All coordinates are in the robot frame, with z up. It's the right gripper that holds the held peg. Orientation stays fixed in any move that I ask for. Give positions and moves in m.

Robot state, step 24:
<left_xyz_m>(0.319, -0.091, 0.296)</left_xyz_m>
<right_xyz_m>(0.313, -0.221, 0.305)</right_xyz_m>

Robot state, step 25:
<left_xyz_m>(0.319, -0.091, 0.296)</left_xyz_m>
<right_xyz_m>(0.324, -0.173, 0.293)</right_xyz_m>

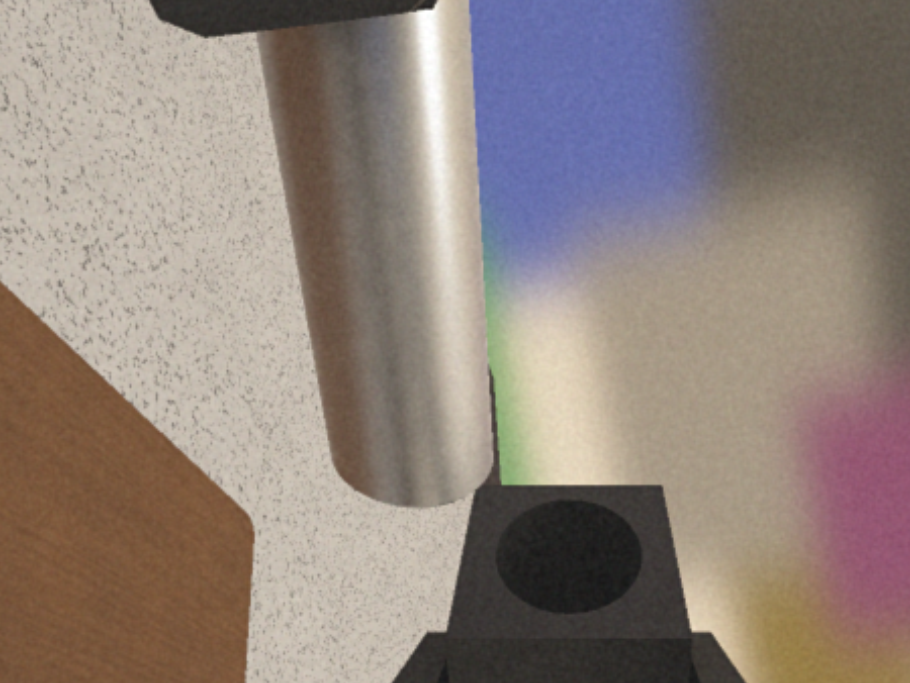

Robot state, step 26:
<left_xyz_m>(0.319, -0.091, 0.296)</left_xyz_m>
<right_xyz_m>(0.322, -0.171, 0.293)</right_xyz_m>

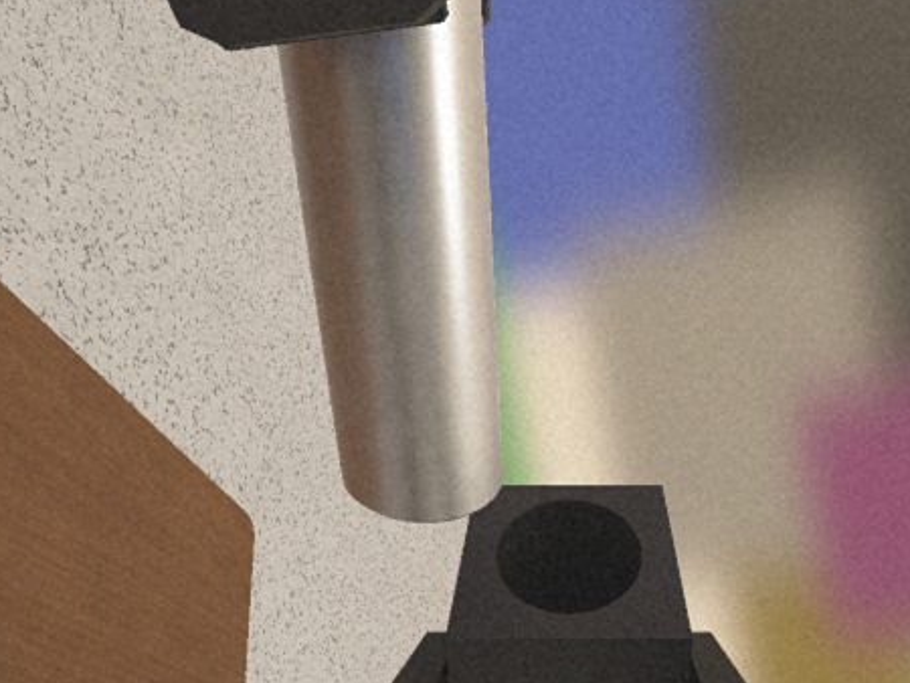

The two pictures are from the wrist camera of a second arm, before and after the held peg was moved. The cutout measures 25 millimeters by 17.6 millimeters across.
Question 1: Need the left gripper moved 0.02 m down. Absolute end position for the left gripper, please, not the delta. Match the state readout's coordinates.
(0.319, -0.091, 0.276)
